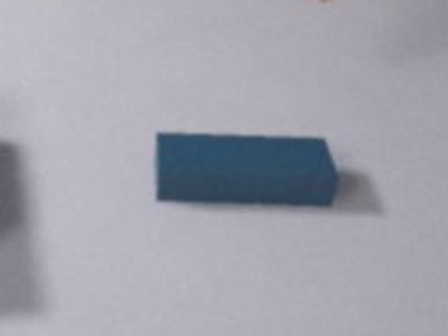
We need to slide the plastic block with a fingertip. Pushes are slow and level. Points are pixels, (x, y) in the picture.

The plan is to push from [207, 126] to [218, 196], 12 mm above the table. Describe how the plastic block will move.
It slides, and turns counterclockwise by about 55° (seen from above).
